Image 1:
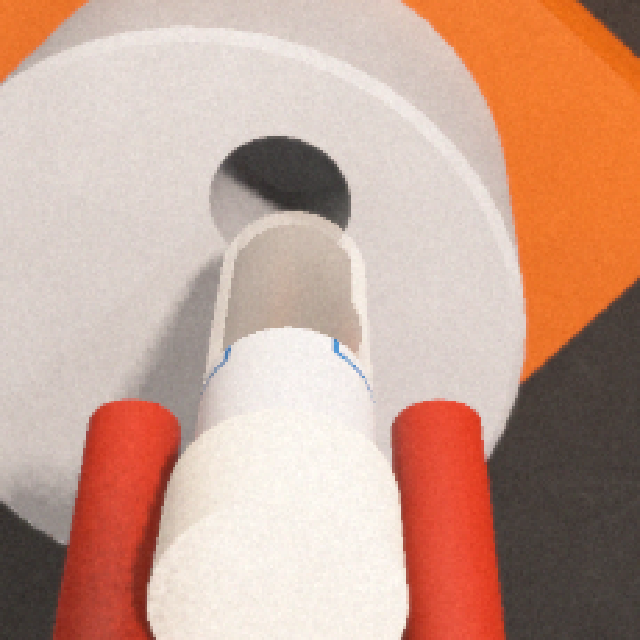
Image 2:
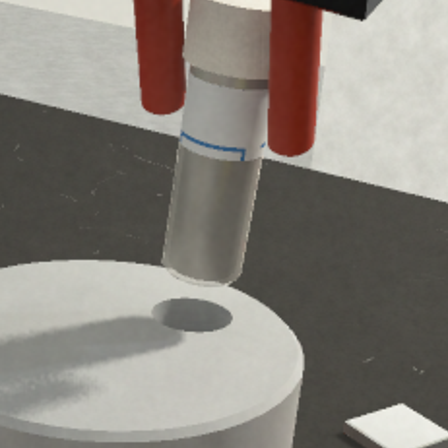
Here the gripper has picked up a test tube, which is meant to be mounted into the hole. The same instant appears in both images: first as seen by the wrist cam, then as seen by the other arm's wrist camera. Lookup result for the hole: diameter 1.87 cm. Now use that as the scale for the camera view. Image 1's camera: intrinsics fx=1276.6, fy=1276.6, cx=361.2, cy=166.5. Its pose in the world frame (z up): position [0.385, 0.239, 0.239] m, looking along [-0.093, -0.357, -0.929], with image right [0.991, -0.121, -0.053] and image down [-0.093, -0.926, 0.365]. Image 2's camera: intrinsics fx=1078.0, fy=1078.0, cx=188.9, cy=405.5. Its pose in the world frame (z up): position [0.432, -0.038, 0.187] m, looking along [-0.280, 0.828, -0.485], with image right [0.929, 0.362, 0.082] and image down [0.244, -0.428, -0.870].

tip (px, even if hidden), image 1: [293, 272]
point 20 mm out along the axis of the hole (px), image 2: [199, 231]
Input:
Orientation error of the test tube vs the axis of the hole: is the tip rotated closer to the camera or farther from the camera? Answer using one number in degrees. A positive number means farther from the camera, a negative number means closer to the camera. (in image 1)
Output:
0
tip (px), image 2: [200, 270]
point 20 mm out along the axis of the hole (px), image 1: [260, 270]
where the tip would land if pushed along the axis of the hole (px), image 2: [196, 323]
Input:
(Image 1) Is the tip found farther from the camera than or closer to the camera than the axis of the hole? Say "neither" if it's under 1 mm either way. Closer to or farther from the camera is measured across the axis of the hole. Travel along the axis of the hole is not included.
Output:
farther
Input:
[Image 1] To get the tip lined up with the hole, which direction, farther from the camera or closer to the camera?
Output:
closer
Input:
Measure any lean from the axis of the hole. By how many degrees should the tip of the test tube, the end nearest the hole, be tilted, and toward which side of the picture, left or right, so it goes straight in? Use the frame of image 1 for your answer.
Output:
5° to the right
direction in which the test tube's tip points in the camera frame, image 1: [-0.03, -0.39, 0.92]
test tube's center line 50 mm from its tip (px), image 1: [281, 541]
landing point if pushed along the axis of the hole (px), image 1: [303, 229]
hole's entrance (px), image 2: [191, 314]
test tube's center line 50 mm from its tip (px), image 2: [239, 39]
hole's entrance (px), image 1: [279, 203]
